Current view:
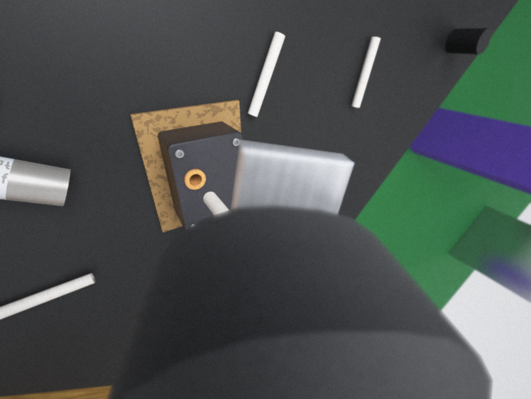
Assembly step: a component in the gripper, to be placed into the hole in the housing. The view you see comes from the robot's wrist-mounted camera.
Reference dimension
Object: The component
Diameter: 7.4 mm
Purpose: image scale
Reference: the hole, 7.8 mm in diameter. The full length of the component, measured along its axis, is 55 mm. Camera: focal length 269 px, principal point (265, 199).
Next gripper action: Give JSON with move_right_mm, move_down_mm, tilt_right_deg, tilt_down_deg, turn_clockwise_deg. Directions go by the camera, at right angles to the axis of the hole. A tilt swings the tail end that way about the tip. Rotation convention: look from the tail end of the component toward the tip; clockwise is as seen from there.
{"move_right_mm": -0.1, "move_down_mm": 0.0, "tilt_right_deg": 0, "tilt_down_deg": 0, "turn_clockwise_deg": 0}
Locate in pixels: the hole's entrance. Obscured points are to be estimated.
(195, 180)
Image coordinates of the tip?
(209, 197)
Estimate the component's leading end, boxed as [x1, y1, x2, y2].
[203, 191, 216, 203]
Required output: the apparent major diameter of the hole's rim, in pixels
13 px
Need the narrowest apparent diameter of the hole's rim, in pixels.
11 px
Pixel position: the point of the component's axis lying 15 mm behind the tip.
(220, 210)
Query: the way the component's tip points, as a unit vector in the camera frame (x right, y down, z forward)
[-0.51, -0.45, 0.74]
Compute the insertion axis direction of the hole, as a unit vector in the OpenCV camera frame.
[-0.51, -0.45, 0.74]
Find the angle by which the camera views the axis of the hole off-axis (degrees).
30°
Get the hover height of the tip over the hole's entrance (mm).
23.8 mm
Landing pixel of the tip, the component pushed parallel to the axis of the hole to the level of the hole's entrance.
(195, 180)
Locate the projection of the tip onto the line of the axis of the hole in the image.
(209, 197)
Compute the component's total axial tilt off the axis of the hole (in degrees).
0°
